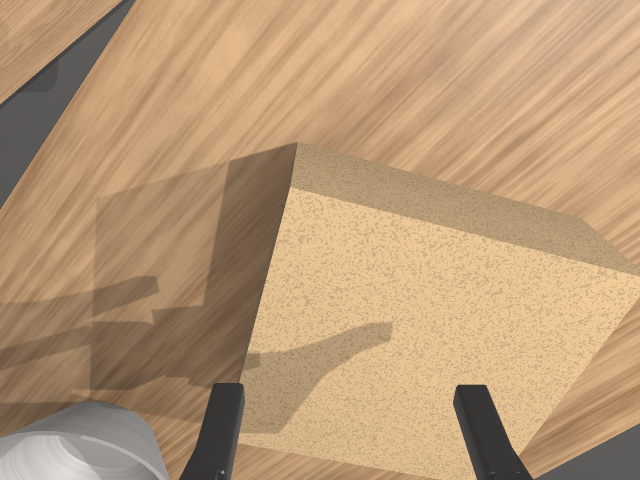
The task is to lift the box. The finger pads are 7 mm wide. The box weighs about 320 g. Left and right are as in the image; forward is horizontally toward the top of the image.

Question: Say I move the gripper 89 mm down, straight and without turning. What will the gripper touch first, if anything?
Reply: The box

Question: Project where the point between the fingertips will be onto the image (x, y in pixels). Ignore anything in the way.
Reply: [340, 257]

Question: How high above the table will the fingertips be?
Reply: 14 mm
